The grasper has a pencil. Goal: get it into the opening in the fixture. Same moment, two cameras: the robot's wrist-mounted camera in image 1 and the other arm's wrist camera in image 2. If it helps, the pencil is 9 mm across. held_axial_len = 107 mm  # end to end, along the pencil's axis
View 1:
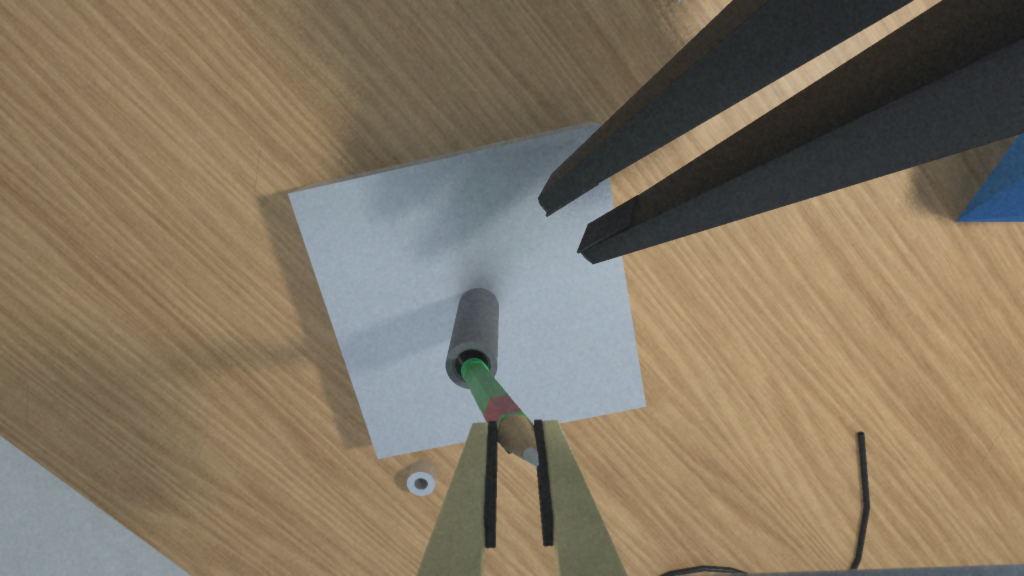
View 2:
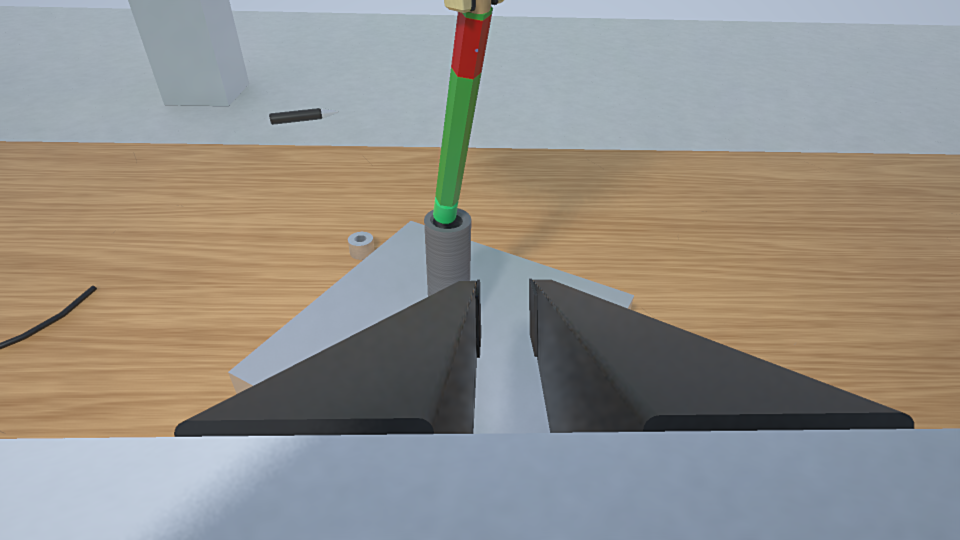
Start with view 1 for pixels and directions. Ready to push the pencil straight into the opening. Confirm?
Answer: No. Swing the pencil's tail end 7° left and 19° farther from the camera, pivoting on its leading end. Then guide it straight in.
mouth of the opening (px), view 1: (471,365)
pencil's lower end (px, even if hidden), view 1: (473,370)
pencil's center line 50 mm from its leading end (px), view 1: (492,397)
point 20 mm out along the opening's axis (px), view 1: (468,393)
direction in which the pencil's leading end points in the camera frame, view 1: [-0.17, -0.01, 0.99]
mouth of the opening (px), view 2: (447,219)
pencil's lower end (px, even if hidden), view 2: (444,216)
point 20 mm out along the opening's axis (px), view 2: (446,173)
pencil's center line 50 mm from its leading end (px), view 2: (459,116)
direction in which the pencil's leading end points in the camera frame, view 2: [-0.15, 0.54, 0.83]
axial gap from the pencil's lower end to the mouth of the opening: 1.3 mm
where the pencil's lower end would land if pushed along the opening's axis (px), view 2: (444,219)
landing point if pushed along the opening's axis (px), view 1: (473,368)
